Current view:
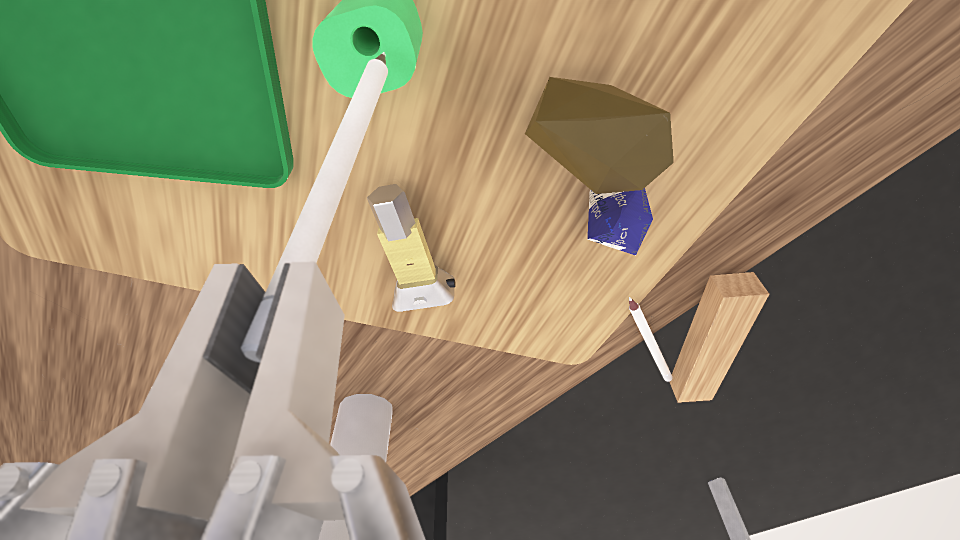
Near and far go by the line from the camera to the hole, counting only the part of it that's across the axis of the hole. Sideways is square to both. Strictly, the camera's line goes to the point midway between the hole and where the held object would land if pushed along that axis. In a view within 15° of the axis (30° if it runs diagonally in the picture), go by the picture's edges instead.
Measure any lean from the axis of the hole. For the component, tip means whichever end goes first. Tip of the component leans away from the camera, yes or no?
No

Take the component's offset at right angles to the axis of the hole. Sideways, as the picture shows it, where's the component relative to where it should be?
Too far right
